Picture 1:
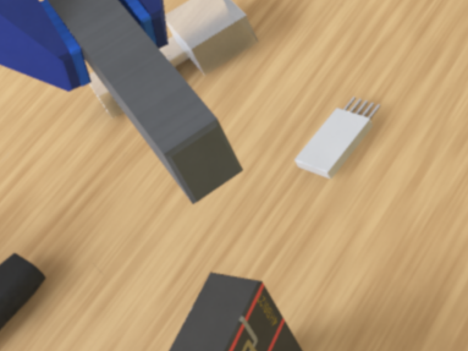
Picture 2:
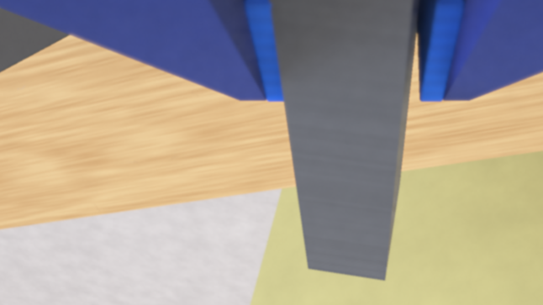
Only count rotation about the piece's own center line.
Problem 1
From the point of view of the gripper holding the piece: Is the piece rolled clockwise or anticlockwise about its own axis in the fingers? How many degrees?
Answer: 9° clockwise
